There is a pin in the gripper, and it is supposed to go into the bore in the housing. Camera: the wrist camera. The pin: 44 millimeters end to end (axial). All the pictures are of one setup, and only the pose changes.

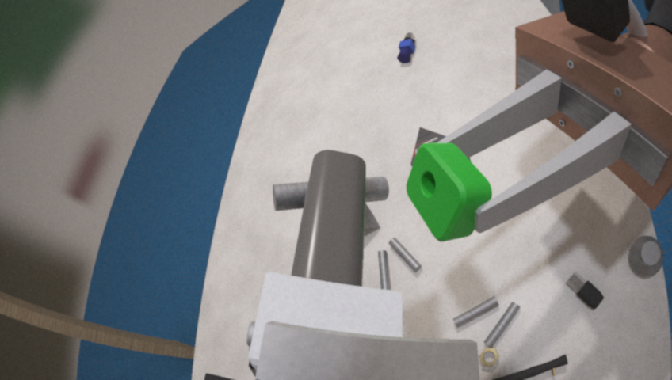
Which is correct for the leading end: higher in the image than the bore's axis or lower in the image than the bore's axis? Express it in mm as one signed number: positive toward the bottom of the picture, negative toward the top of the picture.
0.2

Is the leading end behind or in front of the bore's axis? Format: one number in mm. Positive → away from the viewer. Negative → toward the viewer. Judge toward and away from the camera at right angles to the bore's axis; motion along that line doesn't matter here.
-0.2

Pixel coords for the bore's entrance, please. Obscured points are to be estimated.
(427, 184)

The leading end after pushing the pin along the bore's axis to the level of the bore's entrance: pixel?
(427, 184)

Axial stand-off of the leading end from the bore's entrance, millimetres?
21.7 mm

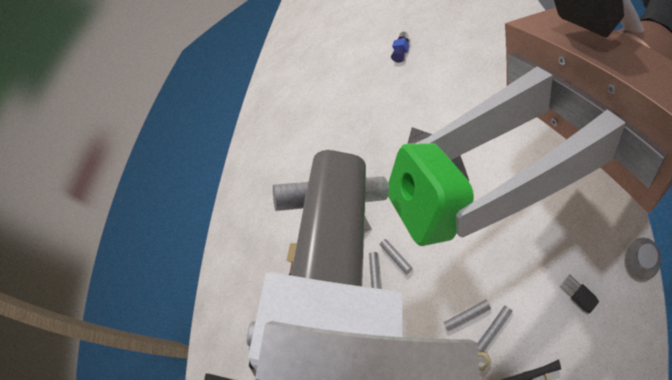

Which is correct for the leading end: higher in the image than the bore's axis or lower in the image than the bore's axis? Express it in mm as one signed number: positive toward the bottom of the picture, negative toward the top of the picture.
0.0

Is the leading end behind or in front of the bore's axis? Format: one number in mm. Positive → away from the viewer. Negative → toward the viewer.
0.0

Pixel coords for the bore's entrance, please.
(407, 186)

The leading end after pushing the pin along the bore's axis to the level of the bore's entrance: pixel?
(407, 186)

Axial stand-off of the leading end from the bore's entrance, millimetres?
11.1 mm

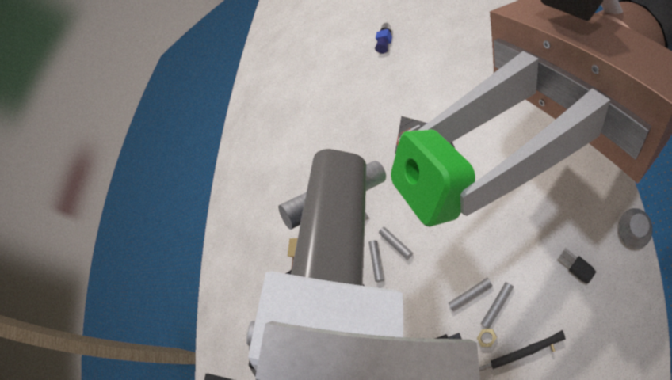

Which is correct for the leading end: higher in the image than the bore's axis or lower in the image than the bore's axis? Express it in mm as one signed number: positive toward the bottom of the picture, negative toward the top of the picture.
-2.0

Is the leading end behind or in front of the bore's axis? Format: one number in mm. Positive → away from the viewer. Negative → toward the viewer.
-1.4

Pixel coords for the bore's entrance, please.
(411, 171)

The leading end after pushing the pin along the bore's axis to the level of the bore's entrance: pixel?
(412, 166)

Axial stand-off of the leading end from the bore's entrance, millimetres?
17.3 mm

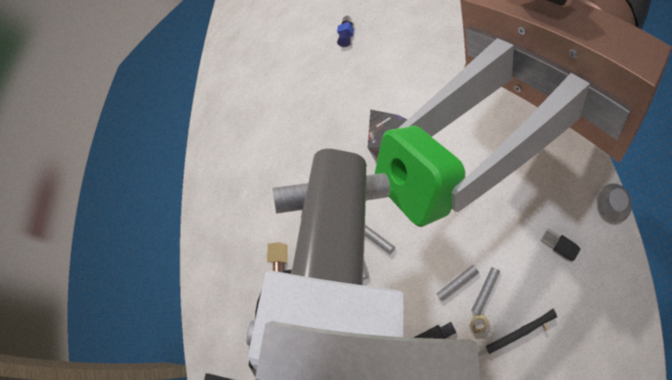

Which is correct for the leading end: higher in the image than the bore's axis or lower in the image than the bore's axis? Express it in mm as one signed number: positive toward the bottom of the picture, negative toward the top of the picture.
4.0

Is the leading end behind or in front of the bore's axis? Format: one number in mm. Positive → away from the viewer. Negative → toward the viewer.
-3.7

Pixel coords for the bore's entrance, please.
(397, 171)

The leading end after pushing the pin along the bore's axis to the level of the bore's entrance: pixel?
(405, 179)

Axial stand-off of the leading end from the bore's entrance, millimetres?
10.8 mm

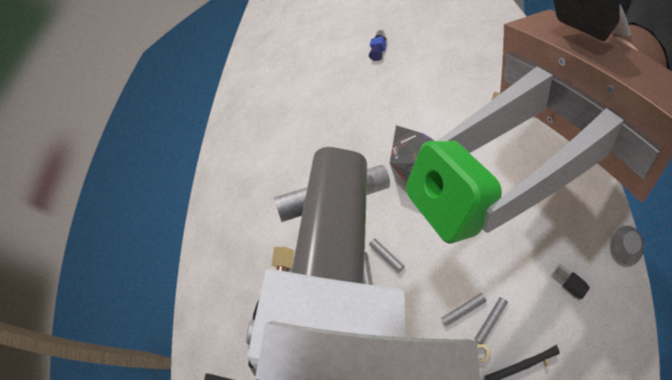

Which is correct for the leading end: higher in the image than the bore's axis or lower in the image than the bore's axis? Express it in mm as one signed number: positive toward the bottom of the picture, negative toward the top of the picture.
-5.4

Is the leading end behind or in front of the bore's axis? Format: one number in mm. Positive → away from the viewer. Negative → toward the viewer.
6.2

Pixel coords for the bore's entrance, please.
(433, 184)

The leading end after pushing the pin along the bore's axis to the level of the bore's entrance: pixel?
(422, 172)

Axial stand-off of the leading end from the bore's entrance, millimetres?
19.6 mm

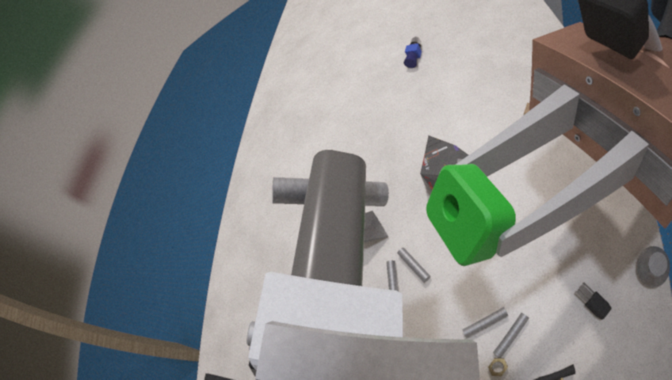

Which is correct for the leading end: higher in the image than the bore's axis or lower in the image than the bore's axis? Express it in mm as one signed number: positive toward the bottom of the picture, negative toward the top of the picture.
-8.6

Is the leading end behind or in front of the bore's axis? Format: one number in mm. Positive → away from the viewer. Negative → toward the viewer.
5.4

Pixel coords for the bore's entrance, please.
(450, 207)

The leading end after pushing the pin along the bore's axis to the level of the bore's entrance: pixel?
(440, 188)

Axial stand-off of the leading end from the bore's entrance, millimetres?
28.1 mm

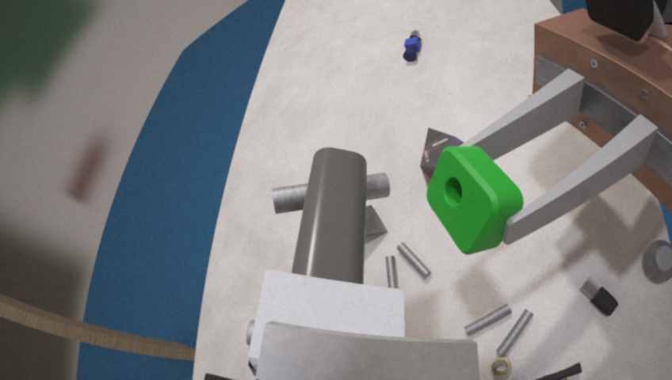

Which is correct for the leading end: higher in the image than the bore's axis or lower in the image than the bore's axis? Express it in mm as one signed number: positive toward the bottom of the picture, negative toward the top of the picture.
-5.1

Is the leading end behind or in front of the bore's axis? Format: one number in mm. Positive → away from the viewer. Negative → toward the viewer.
11.5

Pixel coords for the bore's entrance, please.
(452, 191)

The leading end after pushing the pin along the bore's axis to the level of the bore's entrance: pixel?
(434, 180)

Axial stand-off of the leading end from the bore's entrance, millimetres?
23.6 mm

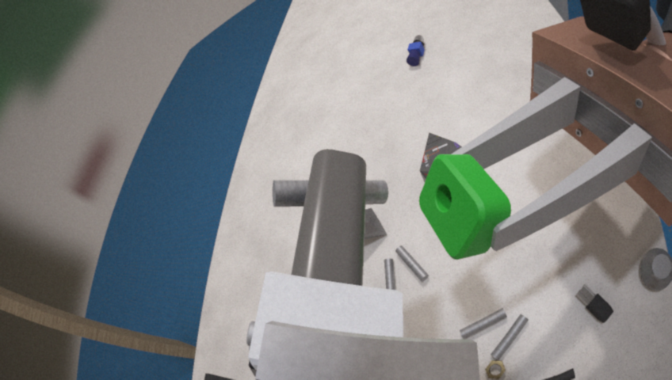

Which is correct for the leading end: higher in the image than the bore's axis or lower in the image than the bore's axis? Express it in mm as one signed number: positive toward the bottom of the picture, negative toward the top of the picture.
-4.5

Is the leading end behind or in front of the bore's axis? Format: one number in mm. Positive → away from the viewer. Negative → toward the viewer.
9.7

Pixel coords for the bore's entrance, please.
(442, 198)

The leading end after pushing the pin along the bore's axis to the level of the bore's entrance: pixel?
(429, 188)

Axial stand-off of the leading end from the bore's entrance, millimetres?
22.5 mm
